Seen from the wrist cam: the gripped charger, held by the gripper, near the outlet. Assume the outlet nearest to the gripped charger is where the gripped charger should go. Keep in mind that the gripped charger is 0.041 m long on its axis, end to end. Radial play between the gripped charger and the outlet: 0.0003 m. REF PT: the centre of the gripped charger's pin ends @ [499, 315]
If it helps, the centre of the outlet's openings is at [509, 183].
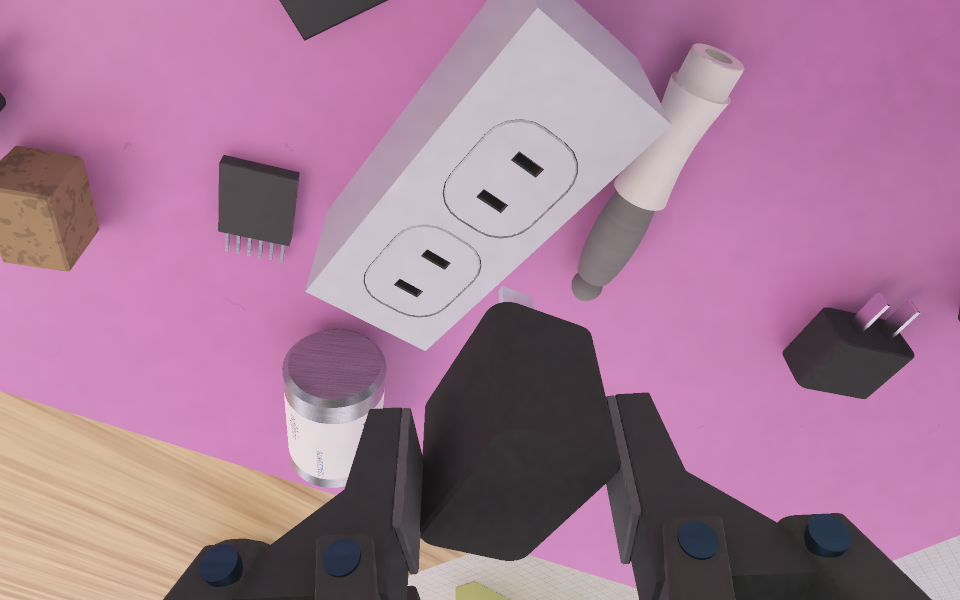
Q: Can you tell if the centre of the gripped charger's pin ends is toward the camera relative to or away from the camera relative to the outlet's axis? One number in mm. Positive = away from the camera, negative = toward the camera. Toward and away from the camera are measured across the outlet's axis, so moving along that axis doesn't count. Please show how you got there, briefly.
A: Tip at [499, 315], outlet at [509, 183]
Gap along the axis ≈ 38.2 mm
Pushed straight in, it lands at [492, 202]
Its miss has a component of 17.8 px away from the camera
Scale that way ≈ 3.53 px/mm
Offset = 17.8 / 3.53 = 5.0 mm
So: 5.0
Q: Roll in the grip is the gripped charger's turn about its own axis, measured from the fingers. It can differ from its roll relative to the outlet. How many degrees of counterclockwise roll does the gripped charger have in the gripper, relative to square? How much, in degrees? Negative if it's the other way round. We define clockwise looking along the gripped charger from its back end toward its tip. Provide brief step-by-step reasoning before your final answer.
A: Across its tip, its midline runs from [485, 310] to [514, 320]
Square in the fingers, that would run from [483, 316] to [516, 314]
So it's rolled about 30° clockwise
So: -30
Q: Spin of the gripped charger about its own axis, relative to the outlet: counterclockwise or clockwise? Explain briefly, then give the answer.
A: Across its tip, its midline runs from [485, 310] to [514, 320]
Matched to the outlet, that would run from [487, 307] to [512, 322]
So it's rolled about 13° counterclockwise
So: Counterclockwise
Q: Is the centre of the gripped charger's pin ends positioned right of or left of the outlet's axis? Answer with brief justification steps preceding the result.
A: Tip at [499, 315], outlet at [509, 183]
Gap along the axis ≈ 38.2 mm
Pushed straight in, it lands at [492, 202]
Its miss has a component of 18.6 px left
Scale that way ≈ 4.21 px/mm
Offset = 18.6 / 4.21 = 4.4 mm
So: Left
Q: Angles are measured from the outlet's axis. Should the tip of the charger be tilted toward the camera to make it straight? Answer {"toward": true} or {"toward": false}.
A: {"toward": true}
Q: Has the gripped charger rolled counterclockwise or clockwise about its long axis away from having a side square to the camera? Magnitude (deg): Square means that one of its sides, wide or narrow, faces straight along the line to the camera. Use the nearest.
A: Clockwise, 30°
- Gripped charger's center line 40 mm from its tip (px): [513, 501]
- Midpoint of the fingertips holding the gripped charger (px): [509, 430]
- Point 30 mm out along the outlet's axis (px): [518, 266]
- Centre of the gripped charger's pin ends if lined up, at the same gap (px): [521, 294]
